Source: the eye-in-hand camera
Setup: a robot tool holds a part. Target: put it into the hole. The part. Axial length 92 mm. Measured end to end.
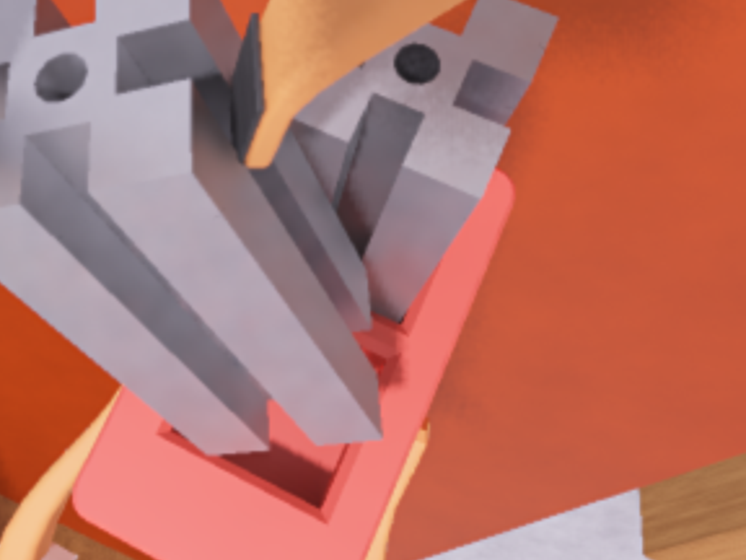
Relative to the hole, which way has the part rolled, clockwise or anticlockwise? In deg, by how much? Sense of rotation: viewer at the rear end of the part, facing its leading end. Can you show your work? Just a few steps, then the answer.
Across its leading end, its midline runs from (205, 371) to (374, 351)
Matched to the hole, that would run from (214, 332) to (367, 393)
So it's rolled about 29° anticlockwise
Answer: Anticlockwise, 29 degrees
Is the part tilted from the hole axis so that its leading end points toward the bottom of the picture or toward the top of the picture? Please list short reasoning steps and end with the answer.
Leading end at (287, 361)
50 mm back along its center line: (190, 239)
If it were straight, that would be at (308, 290)
The difference has a component of 60.9 px toward the top of the picture
At about 7.18 px/mm, that's 60.9 / 7.18 = 8.5 mm
Its rear end leans asin(8.5 / 50) = 10° that way, so its leading end points toward the bottom of the picture
Answer: Down
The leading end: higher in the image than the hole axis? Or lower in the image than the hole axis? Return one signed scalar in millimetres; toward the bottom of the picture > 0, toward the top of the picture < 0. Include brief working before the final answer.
Leading end at (287, 361), hole at (279, 393)
Gap along the axis ≈ 21.1 mm
Pushed straight in, it lands at (282, 382)
Its miss has a component of 10.9 px toward the top of the picture
Scale that way ≈ 5.32 px/mm
Offset = 10.9 / 5.32 = 2.0 mm
Answer: -2.0
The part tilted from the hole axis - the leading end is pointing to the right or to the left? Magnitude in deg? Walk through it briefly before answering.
Leading end at (287, 361)
50 mm back along its center line: (190, 239)
If it were straight, that would be at (308, 290)
The difference has a component of 114.5 px to the left
At about 7.44 px/mm, that's 114.5 / 7.44 = 15.4 mm
Its rear end leans asin(15.4 / 50) = 18° that way, so its leading end points to the right
Answer: Right, 18 degrees
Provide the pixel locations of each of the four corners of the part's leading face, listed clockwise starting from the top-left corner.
(204, 293), (366, 270), (383, 439), (207, 455)
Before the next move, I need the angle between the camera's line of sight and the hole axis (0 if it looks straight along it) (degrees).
9 degrees
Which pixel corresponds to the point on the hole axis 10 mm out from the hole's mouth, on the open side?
(281, 384)
